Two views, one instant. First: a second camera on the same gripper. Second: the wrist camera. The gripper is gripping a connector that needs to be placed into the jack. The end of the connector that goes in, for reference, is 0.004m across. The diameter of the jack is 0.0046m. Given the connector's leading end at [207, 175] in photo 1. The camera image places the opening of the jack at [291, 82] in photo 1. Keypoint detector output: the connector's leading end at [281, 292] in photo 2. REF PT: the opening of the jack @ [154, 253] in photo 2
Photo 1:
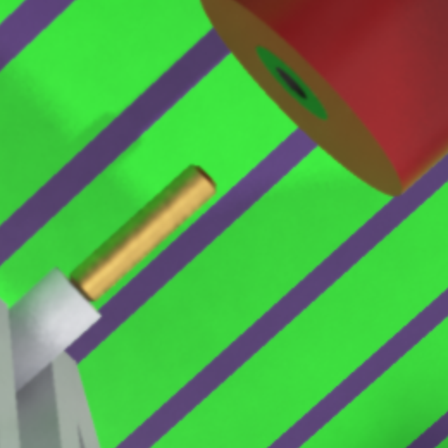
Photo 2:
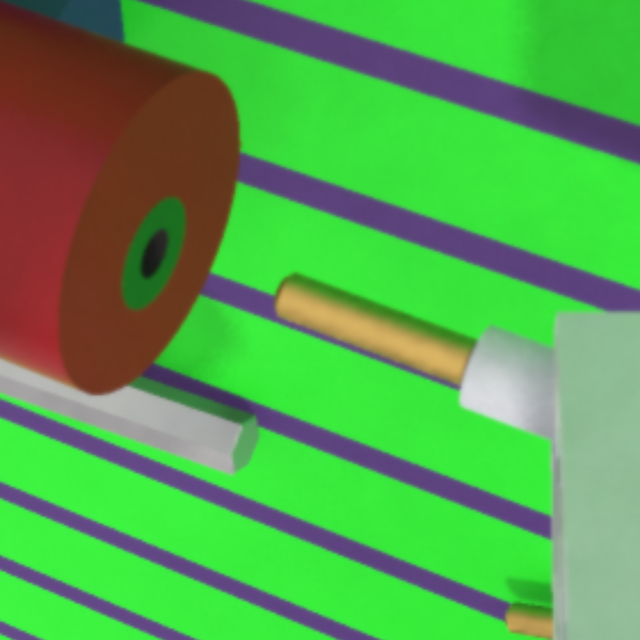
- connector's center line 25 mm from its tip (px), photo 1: [29, 335]
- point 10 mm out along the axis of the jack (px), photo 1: [218, 149]
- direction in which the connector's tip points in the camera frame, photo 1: [0.73, -0.68, -0.09]
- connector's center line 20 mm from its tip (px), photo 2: [500, 374]
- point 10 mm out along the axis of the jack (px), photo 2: [256, 292]
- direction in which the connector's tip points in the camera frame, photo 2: [-0.92, -0.32, 0.24]
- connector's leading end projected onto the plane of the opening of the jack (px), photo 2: [151, 243]
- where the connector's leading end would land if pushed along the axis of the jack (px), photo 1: [299, 92]

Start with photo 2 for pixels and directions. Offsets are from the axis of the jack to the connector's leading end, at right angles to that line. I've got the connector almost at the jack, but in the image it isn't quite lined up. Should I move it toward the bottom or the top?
bottom

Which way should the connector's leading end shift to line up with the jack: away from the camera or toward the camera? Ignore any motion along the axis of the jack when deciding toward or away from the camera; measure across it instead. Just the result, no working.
away

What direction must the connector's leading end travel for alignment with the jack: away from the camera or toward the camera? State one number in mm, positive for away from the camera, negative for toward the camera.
1
